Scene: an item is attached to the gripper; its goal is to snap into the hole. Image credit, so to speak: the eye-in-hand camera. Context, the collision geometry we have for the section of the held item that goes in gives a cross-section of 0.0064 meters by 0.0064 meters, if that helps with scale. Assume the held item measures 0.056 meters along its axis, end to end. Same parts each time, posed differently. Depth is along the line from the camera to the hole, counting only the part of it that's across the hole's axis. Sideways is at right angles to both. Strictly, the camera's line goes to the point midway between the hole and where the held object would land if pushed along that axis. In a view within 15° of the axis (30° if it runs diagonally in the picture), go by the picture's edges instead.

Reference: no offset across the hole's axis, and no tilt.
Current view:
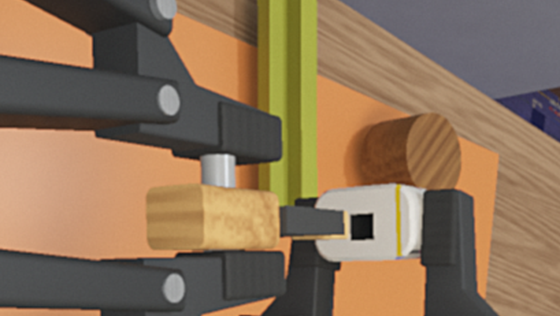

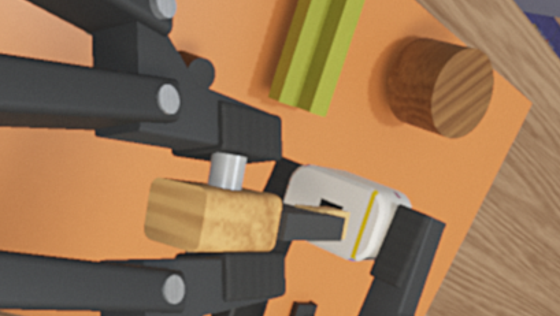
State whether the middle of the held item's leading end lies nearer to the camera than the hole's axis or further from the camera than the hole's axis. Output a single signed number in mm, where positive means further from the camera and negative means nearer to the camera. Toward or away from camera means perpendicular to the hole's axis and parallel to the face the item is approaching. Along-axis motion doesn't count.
-6
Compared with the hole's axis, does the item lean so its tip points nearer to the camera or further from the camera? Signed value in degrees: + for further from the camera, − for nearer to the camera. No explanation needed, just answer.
0
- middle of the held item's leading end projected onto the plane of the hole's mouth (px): (347, 223)

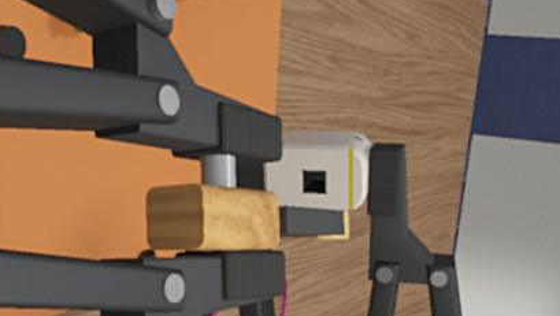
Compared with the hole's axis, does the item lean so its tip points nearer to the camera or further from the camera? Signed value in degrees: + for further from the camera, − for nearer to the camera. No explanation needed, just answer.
10
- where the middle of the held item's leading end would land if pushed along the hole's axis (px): (356, 185)

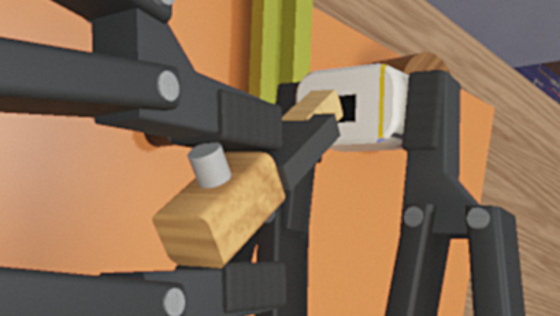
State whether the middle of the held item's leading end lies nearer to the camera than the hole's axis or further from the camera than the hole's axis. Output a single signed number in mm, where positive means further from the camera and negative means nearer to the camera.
-2
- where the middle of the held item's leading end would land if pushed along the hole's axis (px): (351, 107)
